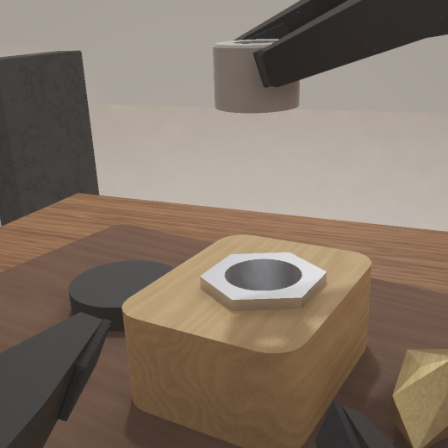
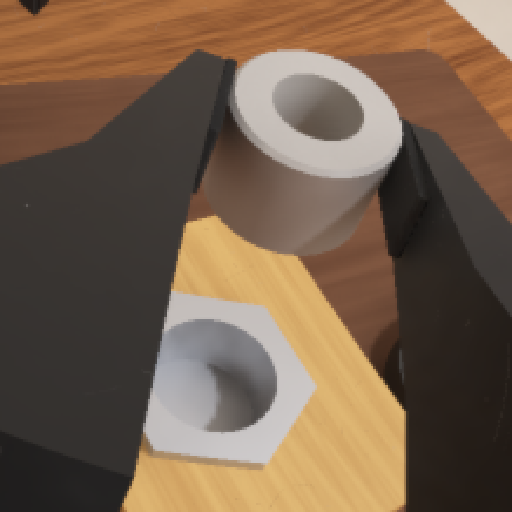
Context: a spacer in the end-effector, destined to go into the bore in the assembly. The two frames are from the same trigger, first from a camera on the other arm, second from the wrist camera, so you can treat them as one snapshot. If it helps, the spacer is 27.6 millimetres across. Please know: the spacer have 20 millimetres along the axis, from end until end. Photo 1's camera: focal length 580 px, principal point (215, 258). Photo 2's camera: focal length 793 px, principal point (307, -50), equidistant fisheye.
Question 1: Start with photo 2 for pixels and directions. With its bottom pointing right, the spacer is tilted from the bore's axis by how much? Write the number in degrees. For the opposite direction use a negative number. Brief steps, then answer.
Bottom at (283, 188)
10 mm back along its center line: (300, 148)
If it were straight, that would be at (301, 149)
The difference has a component of 1.4 px left
At about 6.3 px/mm, that's 1.4 / 6.3 = 0.2 mm
Its back end leans asin(0.2 / 10) = 1° that way, so its bottom points right
Answer: 1

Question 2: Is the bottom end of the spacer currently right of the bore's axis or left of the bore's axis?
left

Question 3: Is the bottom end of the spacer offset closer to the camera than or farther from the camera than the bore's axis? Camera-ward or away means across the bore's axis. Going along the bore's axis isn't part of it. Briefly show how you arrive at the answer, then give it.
Photo 2: bottom at (283, 188), bore at (213, 374)
Photo 1: bottom at (256, 105), bore at (263, 274)
Let g be the gap along the axis, d the offset away from photo 2's camera, and s the offset to the right in photo 2
s ≈ -3.7 mm
In photo 2 it looks 32.9 mm out along the axis: 0.5 g + 0.87 d + 0.02 s = 32.9
In photo 1 it looks 55.3 mm out along the axis: 0.91 g - 0.09 d + 0.4 s = 55.3
Solving: g = 62.6 mm, d = 1.9 mm
Answer: farther
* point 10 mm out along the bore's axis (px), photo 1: (262, 249)
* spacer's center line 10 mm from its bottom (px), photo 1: (256, 73)
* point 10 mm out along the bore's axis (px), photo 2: (224, 354)
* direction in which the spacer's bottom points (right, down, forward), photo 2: [-0.29, 0.82, 0.49]
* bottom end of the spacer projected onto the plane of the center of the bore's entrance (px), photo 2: (202, 359)
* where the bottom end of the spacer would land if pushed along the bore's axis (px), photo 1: (259, 278)
